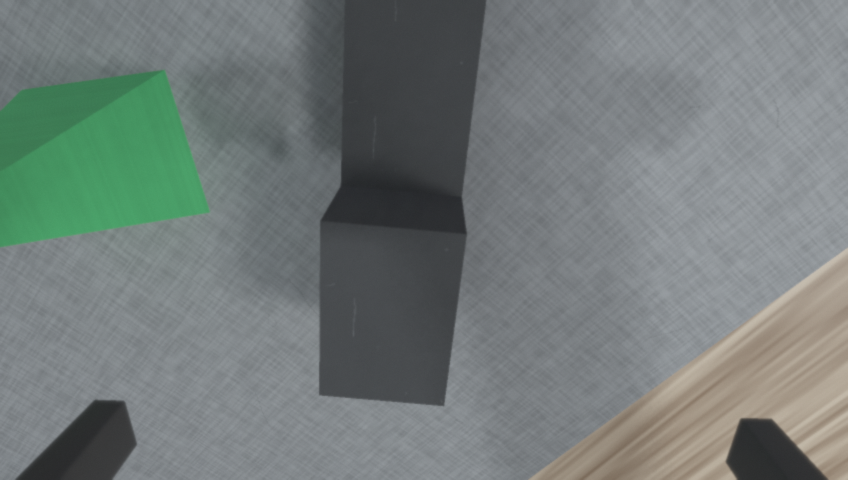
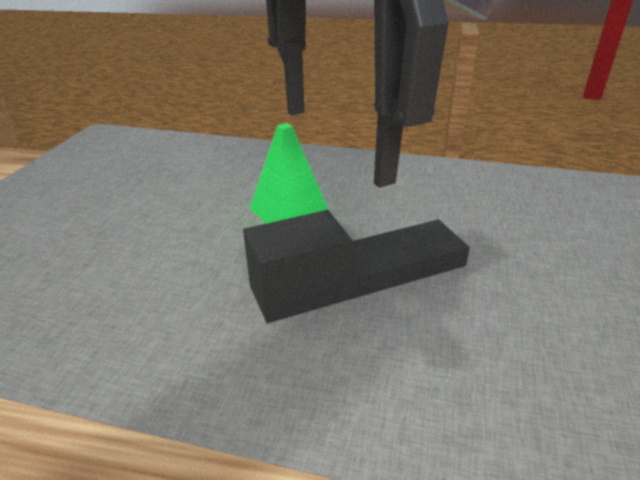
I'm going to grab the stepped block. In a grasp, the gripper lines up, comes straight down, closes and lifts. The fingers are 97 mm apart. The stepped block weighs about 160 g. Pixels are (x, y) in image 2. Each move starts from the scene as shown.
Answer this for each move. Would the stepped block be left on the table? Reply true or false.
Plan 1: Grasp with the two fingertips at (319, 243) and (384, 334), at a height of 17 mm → false
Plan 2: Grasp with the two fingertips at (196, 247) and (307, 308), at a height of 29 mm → true
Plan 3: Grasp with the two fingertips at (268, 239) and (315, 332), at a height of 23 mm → false
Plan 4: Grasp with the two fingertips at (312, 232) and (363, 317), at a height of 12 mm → false
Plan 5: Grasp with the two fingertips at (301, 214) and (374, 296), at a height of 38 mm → false
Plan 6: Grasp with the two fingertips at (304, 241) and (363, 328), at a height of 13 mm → false
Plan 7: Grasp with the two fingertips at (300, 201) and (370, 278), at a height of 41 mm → false
